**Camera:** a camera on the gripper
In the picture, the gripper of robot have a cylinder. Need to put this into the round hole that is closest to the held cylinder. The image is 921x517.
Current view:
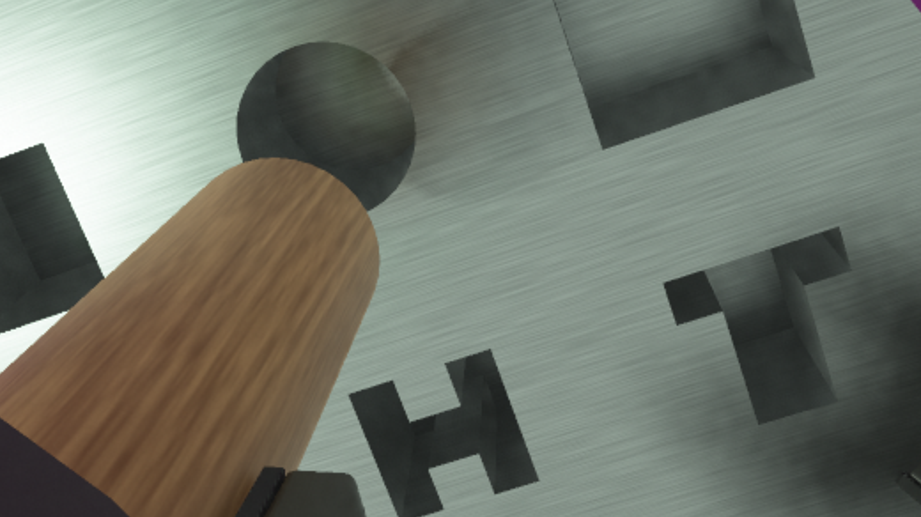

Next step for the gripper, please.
Move the cylinder 0.001 m right and 0.010 m toward the top of the picture. Then push it straight in.

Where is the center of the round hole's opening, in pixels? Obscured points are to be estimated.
[325, 132]

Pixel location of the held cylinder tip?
[279, 256]

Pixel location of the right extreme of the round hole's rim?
[415, 133]

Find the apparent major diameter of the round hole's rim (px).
182 px

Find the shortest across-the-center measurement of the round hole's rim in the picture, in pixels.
174 px

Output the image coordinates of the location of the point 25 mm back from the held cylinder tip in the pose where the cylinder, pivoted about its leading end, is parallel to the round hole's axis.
[249, 307]

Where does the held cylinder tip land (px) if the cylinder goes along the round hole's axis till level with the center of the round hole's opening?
[321, 186]
